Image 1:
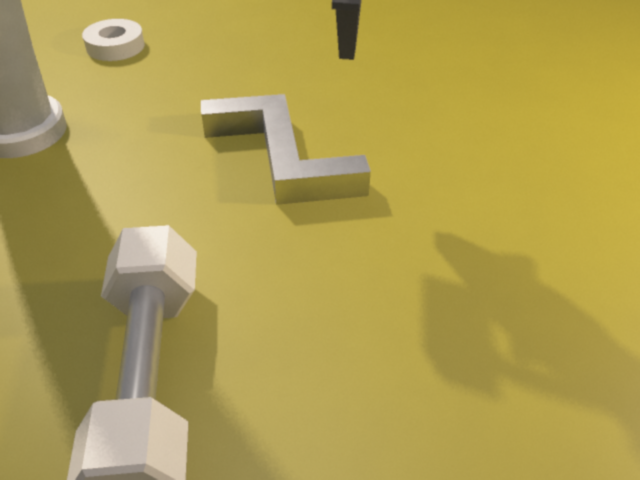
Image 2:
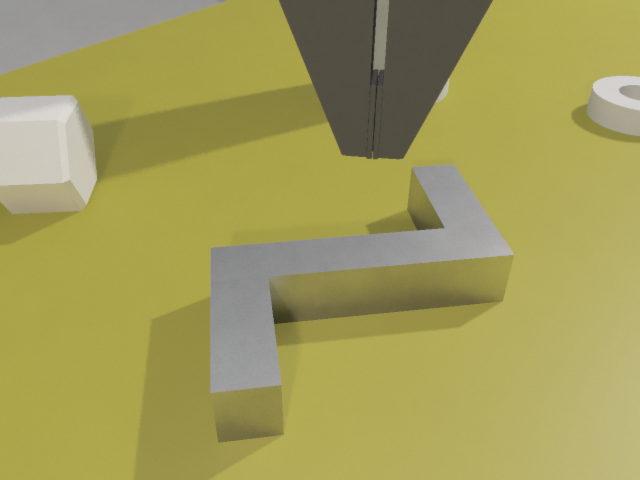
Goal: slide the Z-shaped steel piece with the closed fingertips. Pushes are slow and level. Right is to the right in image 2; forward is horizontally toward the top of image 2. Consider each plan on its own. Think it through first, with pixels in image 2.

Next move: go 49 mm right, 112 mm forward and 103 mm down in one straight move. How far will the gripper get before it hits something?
Path of the gripper's tip: [373, 149] to [437, 223]
Height above the table: 111 mm to 8 mm
After 129 mm, a finger hits the Z-shaped steel piece at [434, 208].
Answer: About 129 mm

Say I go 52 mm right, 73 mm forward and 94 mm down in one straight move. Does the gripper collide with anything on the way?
Path of the gripper's tip: [373, 149] to [459, 252]
Height above the table: 111 mm to 17 mm
After 116 mm, a finger hits the Z-shaped steel piece at [455, 237].
Answer: Yes

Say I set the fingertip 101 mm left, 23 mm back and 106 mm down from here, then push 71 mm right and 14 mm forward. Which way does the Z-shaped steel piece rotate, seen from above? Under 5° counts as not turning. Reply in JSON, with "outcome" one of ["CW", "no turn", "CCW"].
Center of mass: [360, 275]
Path: [84, 436] to [280, 405]
Looking along the push, its line passes 61 mm right of the center of mass.
Pushing on the right turns it counterclockwise.
Answer: {"outcome": "CCW"}

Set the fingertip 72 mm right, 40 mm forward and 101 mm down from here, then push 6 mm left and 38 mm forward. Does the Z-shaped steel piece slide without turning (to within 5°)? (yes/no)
Center of mass: [360, 275]
Path: [514, 309] to [482, 256]
Looking along the push, its line passes 64 mm right of the center of mass.
Pushing on the right turns it counterclockwise.
Answer: no

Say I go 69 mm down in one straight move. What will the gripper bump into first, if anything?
Path of the gripper's tip: [373, 149] to [362, 320]
Height above the table: 111 mm to 42 mm
Nothing is in the way.
Answer: Nothing

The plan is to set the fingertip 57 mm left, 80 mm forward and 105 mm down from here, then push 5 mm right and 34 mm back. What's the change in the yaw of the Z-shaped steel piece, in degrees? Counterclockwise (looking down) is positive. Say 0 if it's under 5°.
Center of mass: [360, 275]
Path: [236, 261] to [239, 308]
Looking along the push, its line passes 57 mm right of the center of mass.
Pushing on the right turns it counterclockwise.
Answer: 18
